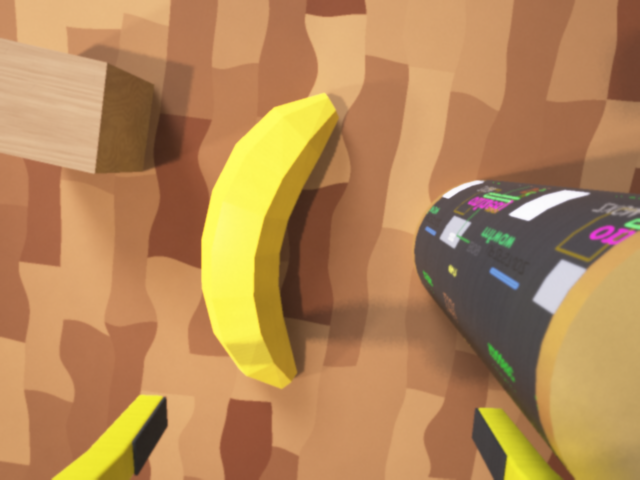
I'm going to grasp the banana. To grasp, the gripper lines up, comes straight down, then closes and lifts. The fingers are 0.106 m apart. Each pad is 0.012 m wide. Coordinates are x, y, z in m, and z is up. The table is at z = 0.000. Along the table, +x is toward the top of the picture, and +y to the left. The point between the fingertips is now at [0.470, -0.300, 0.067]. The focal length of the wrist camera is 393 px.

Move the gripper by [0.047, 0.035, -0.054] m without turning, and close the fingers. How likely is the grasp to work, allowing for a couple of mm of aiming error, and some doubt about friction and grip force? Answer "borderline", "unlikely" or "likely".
borderline

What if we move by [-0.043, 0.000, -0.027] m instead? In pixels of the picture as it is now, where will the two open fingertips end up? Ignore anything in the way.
[199, 462] and [443, 471]

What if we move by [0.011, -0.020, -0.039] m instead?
[245, 333] and [488, 342]

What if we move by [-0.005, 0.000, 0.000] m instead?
[169, 423] and [473, 435]

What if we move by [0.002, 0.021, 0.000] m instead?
[106, 405] and [411, 416]

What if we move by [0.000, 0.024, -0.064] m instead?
[171, 332] and [379, 340]
